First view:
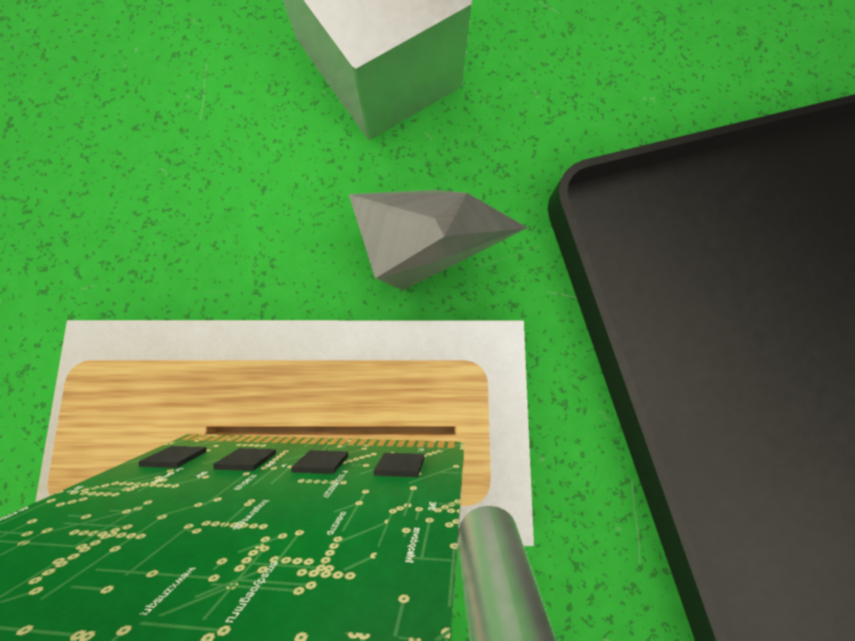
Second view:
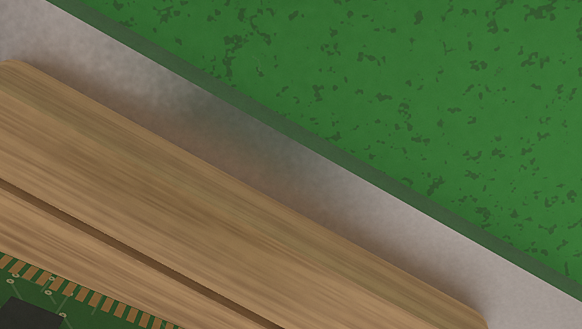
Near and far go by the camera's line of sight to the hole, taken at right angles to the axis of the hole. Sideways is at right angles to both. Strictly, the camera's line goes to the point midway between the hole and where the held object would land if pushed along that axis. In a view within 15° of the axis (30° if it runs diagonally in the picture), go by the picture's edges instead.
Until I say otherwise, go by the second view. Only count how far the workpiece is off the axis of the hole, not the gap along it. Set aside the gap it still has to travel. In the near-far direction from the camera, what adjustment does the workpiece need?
Move it farther from the camera.
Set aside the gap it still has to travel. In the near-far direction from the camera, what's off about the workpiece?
It's too near the camera.
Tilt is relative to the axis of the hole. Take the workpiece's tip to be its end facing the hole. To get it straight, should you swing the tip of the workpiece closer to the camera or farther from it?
closer
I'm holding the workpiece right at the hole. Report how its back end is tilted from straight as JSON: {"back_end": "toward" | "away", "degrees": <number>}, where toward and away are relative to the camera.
{"back_end": "toward", "degrees": 14}
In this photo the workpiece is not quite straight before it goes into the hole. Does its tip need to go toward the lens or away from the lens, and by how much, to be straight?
Toward the lens, 14°
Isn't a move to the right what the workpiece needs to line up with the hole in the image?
Yes
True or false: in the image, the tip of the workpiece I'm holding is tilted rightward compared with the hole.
False
